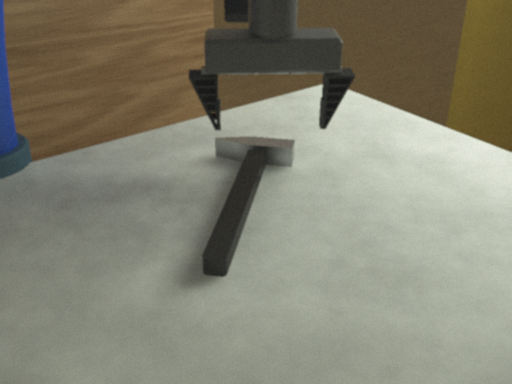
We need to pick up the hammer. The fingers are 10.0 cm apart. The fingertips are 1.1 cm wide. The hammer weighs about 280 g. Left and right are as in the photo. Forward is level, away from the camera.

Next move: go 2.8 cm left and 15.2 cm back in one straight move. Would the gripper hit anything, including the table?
No
